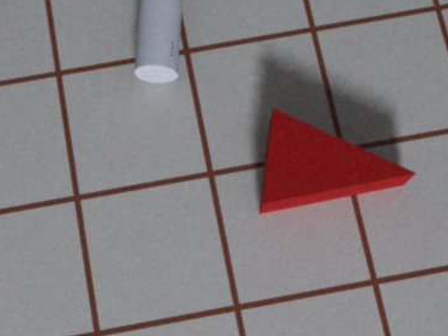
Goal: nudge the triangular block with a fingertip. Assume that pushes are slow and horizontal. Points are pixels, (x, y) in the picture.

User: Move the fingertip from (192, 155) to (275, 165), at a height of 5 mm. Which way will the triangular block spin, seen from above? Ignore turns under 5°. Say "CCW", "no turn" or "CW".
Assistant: no turn
